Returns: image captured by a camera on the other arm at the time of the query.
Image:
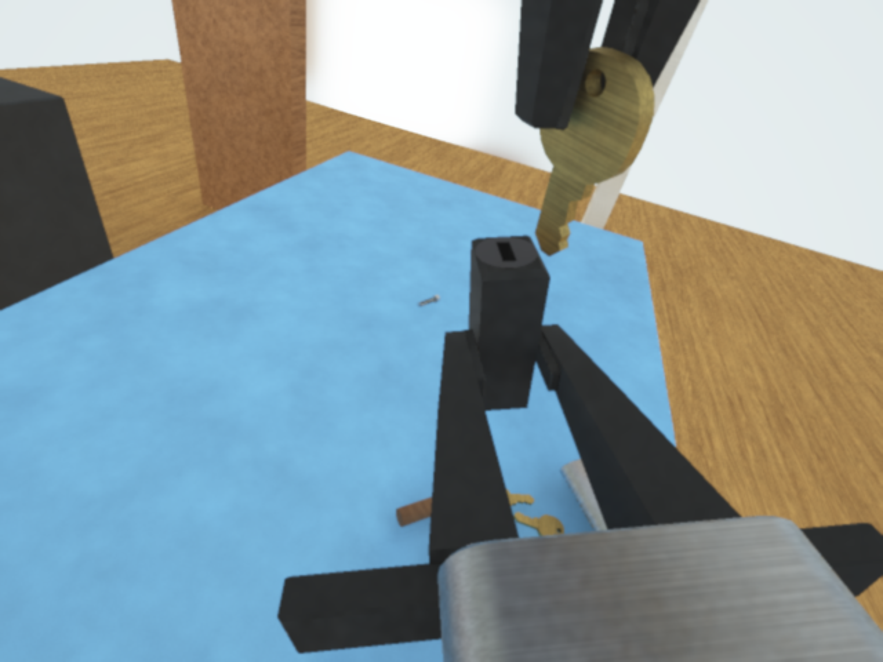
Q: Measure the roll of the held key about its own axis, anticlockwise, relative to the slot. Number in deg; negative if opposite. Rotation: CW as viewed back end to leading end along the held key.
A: 32

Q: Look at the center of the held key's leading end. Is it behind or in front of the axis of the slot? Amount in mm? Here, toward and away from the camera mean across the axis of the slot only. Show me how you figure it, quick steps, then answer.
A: Leading end at (549, 251), slot at (506, 251)
Gap along the axis ≈ 1.6 mm
Pushed straight in, it lands at (548, 258)
Its miss has a component of 2.7 px toward the viewer
Scale that way ≈ 2.18 px/mm
Offset = 2.7 / 2.18 = 1.2 mm
So: In front, 1.2 mm

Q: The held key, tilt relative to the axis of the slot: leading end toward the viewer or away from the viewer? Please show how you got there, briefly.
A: If it were straight, the held key would be seen about 61° from end-on
It's seen about 54° from end-on
Its back end leans 61 - 54 = 7° toward the viewer, so its leading end points away from the viewer
So: Away

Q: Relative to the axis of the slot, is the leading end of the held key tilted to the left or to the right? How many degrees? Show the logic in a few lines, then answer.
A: Leading end at (549, 251)
30 mm back along its center line: (593, 113)
If it were straight, that would be at (573, 104)
The difference has a component of 19.0 px to the right
At about 5.83 px/mm, that's 19.0 / 5.83 = 3.3 mm
Its back end leans asin(3.3 / 30) = 6° that way, so its leading end points to the left
So: Left, 6 degrees

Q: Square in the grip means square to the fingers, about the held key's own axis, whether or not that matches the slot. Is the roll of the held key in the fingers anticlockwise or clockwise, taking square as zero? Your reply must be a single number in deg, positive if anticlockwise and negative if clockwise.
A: 18

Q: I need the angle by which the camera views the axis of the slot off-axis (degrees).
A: 61 degrees

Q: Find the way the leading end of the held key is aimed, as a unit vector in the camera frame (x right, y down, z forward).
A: [-0.06, 0.64, 0.76]

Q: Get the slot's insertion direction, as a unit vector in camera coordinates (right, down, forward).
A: [0.02, 0.75, 0.66]

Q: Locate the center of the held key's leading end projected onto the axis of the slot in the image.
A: (506, 245)

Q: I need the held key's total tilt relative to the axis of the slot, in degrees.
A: 9 degrees
